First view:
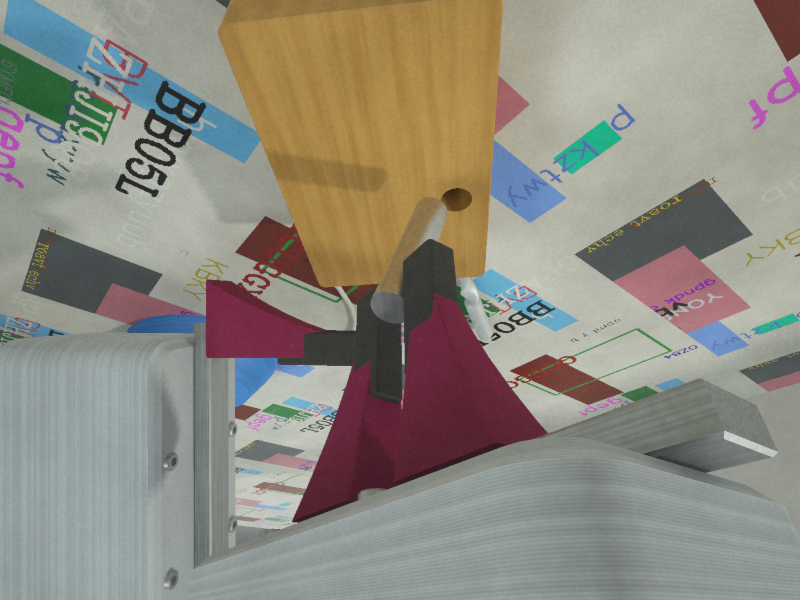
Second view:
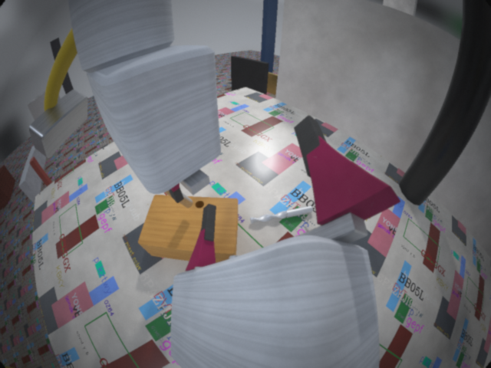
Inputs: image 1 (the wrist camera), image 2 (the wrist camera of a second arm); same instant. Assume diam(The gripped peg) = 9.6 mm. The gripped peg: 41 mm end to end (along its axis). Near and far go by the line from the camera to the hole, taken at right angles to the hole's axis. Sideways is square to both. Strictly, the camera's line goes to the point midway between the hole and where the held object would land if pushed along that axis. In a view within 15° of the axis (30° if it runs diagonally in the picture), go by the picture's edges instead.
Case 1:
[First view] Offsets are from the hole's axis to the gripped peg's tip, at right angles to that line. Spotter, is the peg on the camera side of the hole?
Yes
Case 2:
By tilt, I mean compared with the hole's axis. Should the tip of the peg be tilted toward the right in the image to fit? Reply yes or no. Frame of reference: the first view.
no
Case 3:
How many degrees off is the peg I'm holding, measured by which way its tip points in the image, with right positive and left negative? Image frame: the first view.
14°
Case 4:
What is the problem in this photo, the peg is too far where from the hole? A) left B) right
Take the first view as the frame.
A
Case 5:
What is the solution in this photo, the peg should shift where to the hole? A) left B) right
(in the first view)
B
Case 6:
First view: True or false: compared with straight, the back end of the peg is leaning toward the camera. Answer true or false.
true
